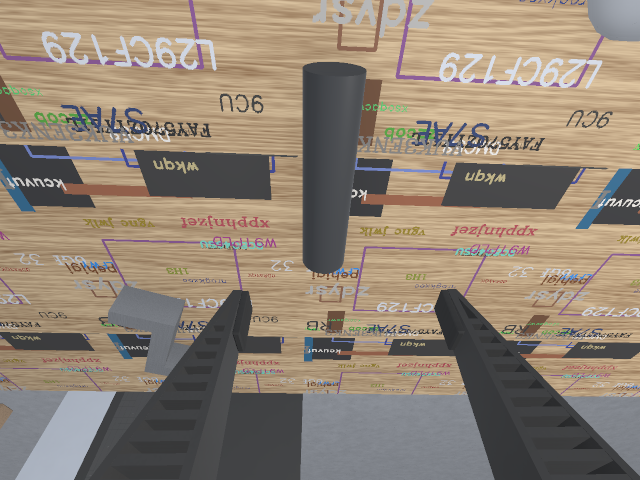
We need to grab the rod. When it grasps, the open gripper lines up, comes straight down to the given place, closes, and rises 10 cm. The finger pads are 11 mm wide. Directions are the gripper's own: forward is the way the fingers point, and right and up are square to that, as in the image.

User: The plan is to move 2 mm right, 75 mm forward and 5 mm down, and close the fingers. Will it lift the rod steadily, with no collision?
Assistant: Yes
